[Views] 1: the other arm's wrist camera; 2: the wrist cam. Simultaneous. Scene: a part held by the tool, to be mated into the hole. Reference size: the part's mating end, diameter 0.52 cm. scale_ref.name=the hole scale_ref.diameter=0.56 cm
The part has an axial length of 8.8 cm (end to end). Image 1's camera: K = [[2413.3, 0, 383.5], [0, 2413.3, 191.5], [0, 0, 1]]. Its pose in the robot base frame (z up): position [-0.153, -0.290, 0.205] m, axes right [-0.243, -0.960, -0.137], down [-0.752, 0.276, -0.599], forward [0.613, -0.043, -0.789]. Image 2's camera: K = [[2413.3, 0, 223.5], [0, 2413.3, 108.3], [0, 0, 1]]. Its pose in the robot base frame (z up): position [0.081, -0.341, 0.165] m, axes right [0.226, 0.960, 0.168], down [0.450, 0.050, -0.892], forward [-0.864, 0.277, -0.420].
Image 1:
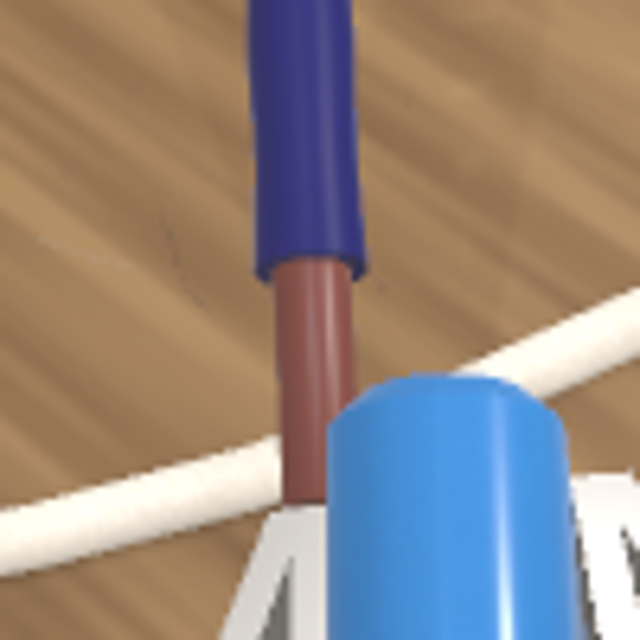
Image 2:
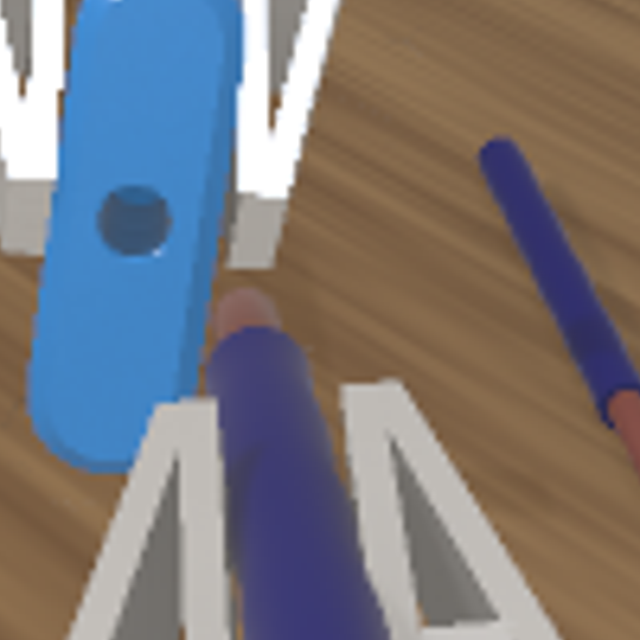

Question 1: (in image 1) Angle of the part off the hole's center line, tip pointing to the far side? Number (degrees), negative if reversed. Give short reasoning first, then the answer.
Tip at (322, 507)
30 mm back along its center line: (302, 79)
If it were straight, that would be at (318, 88)
The difference has a component of 9.7 px to the near side
At about 6.68 px/mm, that's 9.7 / 6.68 = 1.5 mm
Its rear end leans asin(1.5 / 30) = 3° that way, so its tip points to the far side
So: 3
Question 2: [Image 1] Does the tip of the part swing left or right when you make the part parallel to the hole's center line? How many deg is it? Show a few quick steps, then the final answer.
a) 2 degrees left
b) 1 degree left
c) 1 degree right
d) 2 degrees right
Tip at (322, 507)
30 mm back along its center line: (302, 79)
If it were straight, that would be at (318, 88)
The difference has a component of 15.7 px left
At about 14.56 px/mm, that's 15.7 / 14.56 = 1.1 mm
Its rear end leans asin(1.1 / 30) = 2° that way, so its tip points right
So: a
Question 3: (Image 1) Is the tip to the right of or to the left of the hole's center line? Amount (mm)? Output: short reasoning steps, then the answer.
Tip at (322, 507), hole at (462, 479)
Gap along the axis ≈ 0.7 mm
Pushed straight in, it lands at (322, 517)
Its miss has a component of 140.8 px left
Scale that way ≈ 16.05 px/mm
Offset = 140.8 / 16.05 = 8.8 mm
So: 8.8 mm left
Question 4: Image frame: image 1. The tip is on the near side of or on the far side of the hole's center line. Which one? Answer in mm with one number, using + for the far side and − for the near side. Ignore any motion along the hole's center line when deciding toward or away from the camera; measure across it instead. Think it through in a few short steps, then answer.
Image 1: tip at (322, 507), hole at (462, 479)
Image 2: tip at (244, 319), hole at (135, 222)
Let g be the gap along the axis, d the offset away from image 1's camera, and s the offset to the right in image 1
s ≈ -8.8 mm
In image 1 it looks -1.5 mm out along the axis: 0.95 g - 0.31 d - 0.01 s = -1.5
In image 2 it looks 6.7 mm out along the axis: 0.26 g + 0.96 d + 0.05 s = 6.7
Solving: g = 0.7 mm, d = 7.2 mm
So: 7.2
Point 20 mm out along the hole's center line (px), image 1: (452, 181)
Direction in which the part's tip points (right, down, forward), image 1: [0.06, 0.93, -0.37]
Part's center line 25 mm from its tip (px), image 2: (266, 415)
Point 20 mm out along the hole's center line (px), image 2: (127, 299)
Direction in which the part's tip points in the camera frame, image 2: [-0.05, -0.17, 0.98]
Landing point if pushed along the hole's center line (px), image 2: (244, 317)
